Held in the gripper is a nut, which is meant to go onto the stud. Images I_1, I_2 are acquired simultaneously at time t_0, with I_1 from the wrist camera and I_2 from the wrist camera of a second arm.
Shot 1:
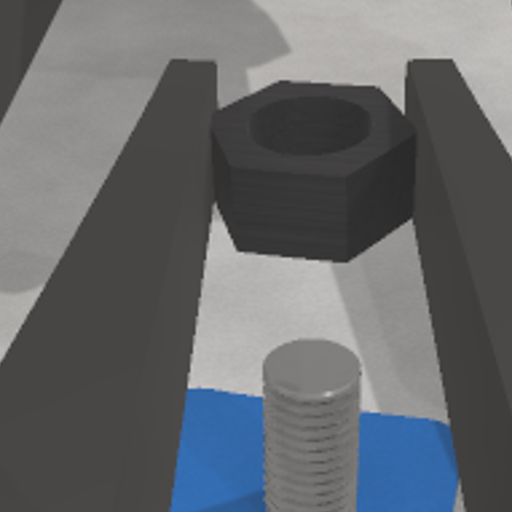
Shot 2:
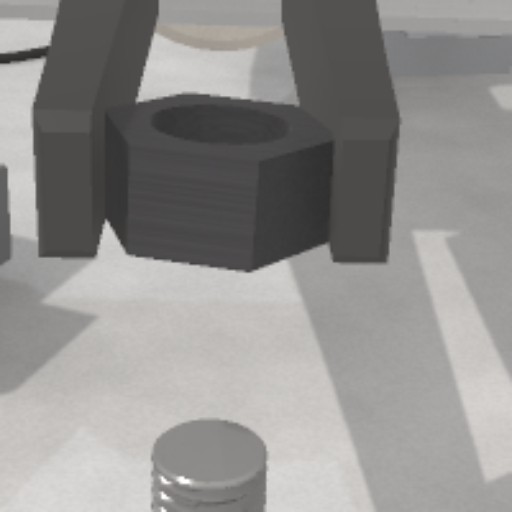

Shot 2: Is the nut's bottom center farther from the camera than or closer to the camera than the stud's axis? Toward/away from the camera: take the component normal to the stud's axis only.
Farther
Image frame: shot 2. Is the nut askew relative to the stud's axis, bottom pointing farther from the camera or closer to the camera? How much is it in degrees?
3 deg closer
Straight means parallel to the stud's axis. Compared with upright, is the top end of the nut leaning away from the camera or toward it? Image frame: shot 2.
away
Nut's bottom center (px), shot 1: (312, 208)
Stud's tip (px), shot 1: (311, 365)
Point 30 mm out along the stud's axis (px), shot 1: (313, 142)
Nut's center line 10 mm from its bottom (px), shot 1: (309, 126)
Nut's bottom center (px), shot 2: (214, 227)
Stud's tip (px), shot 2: (209, 449)
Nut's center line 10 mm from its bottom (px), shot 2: (220, 125)
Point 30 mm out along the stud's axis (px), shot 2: (215, 170)
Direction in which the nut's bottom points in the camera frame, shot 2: [-0.08, 0.93, 0.35]
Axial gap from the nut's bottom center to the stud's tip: 23.3 mm
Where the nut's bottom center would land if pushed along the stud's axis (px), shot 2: (210, 435)
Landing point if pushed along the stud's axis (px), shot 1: (311, 377)
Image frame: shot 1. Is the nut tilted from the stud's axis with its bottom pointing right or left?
Right
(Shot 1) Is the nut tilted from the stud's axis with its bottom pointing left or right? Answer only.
Right
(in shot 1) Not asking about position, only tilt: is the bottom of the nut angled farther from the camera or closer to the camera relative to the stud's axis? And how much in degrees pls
3 deg farther
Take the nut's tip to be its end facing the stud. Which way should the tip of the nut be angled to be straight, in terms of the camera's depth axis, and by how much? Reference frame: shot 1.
Toward the camera, 3°
